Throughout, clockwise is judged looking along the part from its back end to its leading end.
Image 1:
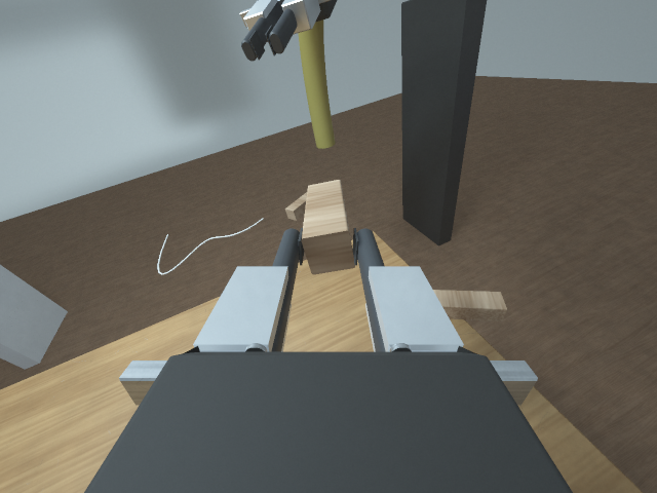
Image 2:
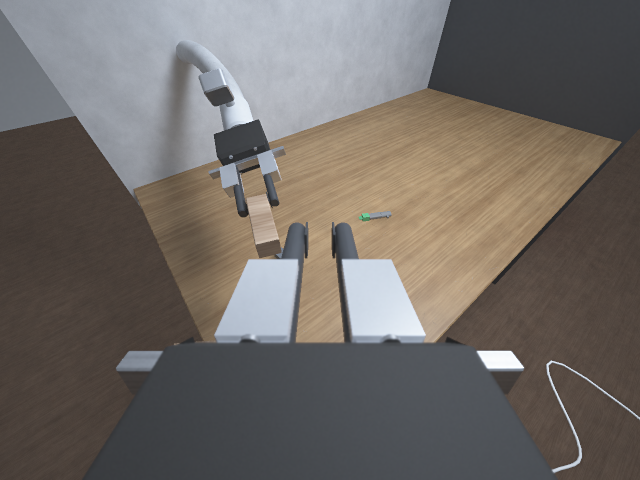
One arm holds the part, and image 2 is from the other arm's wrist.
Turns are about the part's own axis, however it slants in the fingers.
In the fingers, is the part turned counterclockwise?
Yes
